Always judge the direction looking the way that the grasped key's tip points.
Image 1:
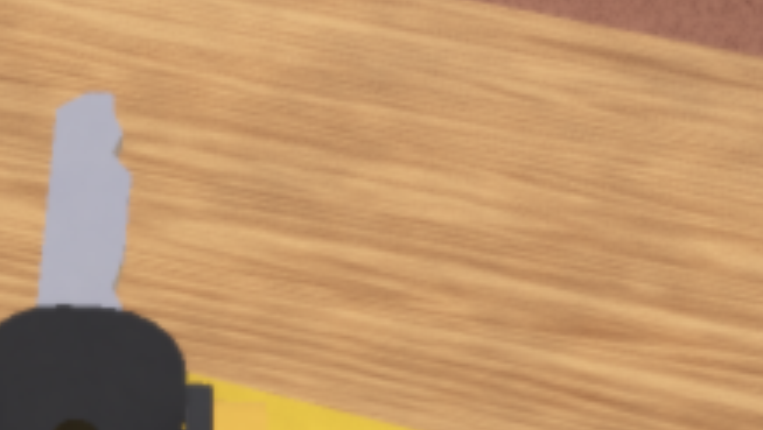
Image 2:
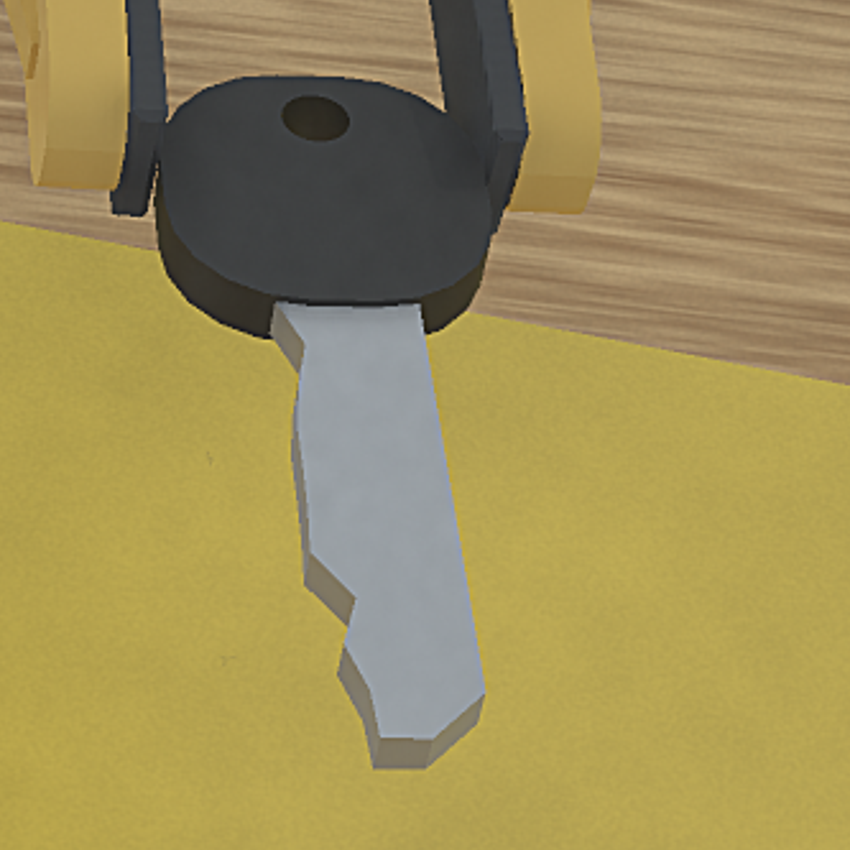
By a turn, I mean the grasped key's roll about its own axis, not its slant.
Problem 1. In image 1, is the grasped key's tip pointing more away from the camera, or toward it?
Away

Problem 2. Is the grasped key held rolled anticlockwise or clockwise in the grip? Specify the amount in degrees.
2° clockwise
